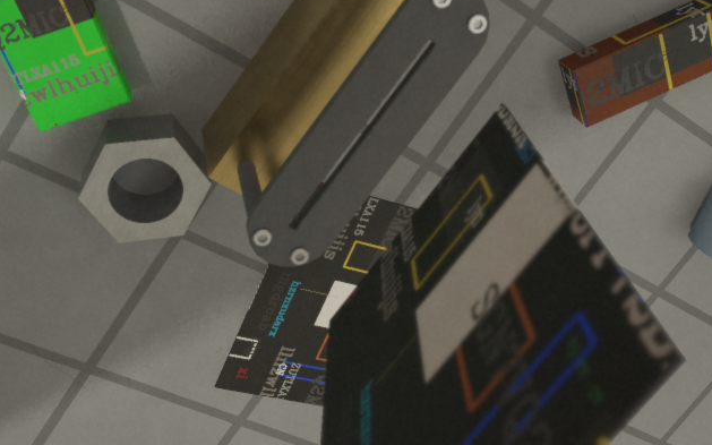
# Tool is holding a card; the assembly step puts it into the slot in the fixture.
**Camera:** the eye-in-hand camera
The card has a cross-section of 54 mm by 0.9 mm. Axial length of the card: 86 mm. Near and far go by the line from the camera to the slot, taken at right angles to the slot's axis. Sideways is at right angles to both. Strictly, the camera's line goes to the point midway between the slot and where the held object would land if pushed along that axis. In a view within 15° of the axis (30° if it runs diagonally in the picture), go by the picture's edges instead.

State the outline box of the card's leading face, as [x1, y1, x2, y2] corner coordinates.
[333, 108, 500, 316]
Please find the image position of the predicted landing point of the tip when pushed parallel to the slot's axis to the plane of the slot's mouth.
(366,132)
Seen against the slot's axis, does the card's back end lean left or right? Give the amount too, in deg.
8° left
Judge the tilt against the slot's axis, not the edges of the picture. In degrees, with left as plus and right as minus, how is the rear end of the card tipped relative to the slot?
+8°
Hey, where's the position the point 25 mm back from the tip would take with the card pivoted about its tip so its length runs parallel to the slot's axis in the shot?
(459,294)
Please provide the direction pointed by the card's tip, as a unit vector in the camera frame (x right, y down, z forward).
[0.00, -0.24, 0.97]
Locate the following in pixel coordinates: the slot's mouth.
(360,138)
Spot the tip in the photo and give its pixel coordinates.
(414,216)
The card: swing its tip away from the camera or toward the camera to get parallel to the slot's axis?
Toward
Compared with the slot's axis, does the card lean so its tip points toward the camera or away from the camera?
Away
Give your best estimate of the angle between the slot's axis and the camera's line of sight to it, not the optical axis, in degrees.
29
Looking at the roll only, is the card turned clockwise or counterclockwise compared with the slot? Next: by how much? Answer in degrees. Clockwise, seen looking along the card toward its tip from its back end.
0°
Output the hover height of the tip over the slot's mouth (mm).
37.7
